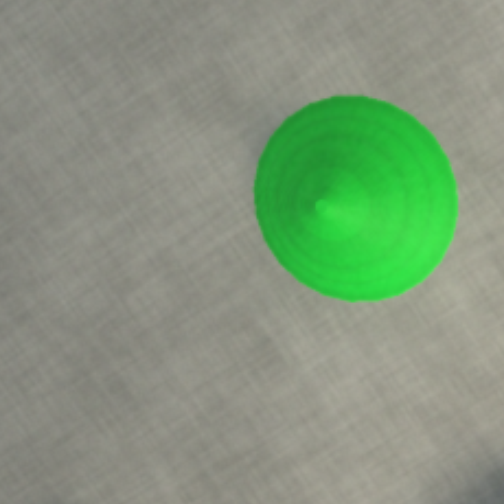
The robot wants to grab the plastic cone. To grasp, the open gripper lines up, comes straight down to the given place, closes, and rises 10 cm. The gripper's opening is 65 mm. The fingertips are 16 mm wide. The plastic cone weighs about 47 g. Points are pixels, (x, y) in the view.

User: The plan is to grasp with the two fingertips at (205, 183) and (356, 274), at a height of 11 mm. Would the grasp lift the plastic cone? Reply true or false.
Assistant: false
